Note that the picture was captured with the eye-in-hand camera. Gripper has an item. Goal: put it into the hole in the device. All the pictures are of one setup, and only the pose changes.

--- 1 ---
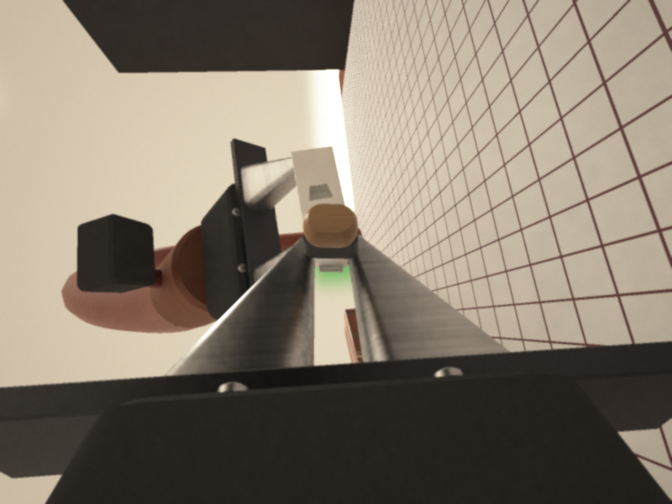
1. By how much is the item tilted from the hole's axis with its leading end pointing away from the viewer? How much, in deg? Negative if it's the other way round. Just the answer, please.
0
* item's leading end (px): x=331, y=265

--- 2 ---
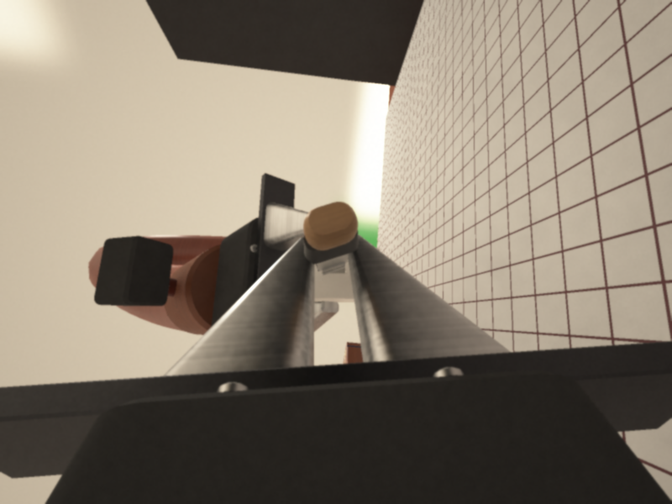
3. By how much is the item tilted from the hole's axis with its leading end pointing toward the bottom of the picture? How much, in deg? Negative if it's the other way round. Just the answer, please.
0
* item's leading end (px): x=331, y=265

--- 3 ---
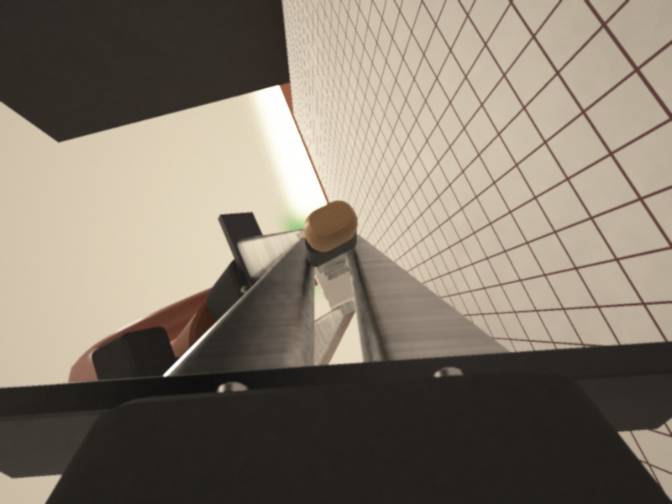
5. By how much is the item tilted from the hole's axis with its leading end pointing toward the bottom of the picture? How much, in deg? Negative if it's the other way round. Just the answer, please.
0
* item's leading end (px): x=331, y=265

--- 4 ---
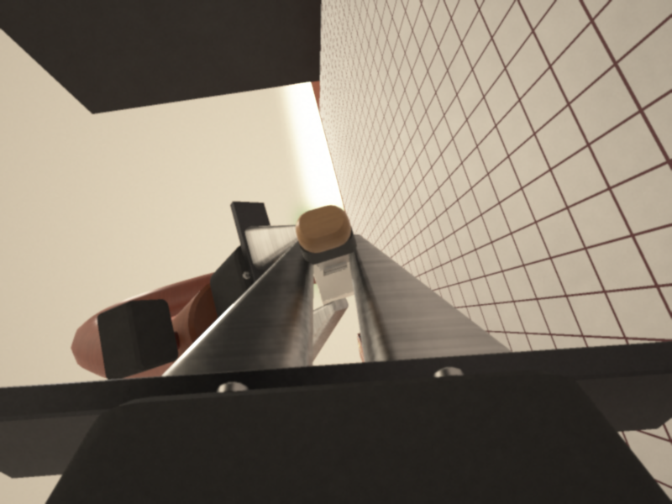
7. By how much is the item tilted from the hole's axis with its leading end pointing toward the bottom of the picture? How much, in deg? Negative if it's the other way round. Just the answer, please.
-1
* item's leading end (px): x=334, y=264

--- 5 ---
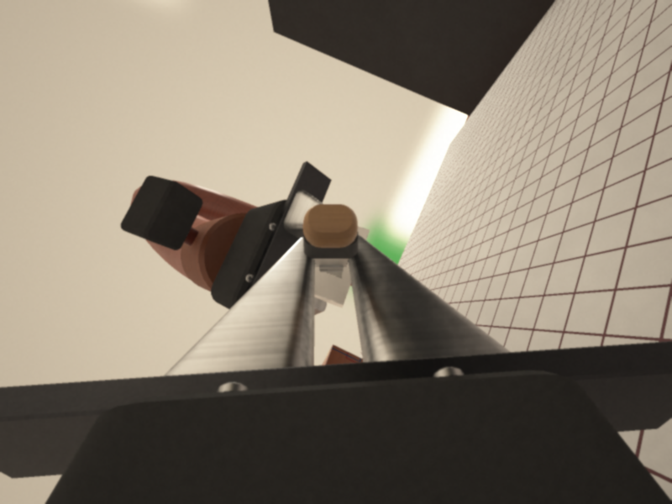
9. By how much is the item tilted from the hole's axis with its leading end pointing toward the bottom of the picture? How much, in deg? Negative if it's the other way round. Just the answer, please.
0
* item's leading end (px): x=331, y=265

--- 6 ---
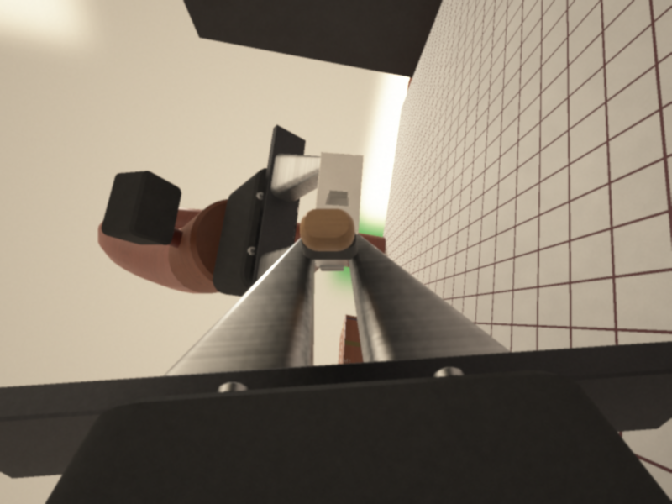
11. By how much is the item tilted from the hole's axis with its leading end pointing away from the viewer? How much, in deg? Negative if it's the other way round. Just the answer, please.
2
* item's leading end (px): x=332, y=264

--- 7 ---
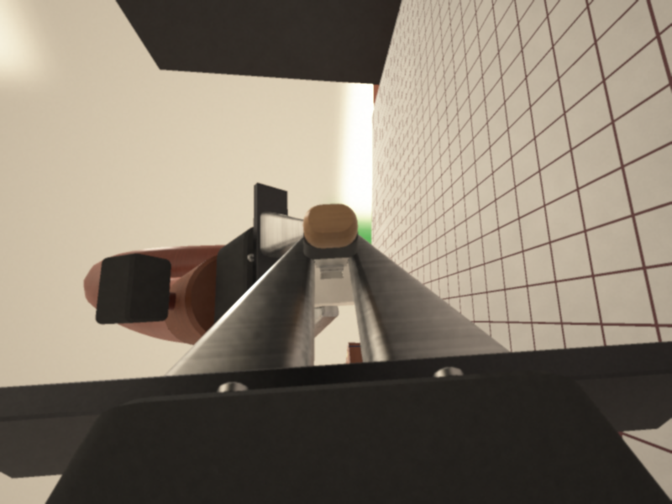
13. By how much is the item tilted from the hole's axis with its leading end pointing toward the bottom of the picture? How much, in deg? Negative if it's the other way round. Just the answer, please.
0
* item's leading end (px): x=331, y=265

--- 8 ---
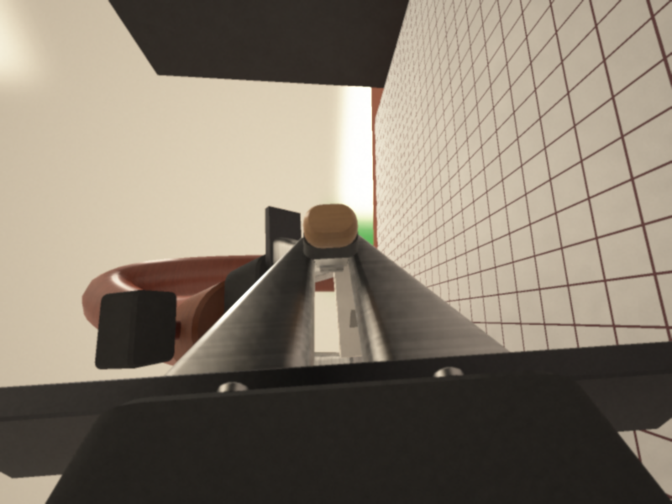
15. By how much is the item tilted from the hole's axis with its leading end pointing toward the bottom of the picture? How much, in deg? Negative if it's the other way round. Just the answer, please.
0
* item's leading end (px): x=331, y=265
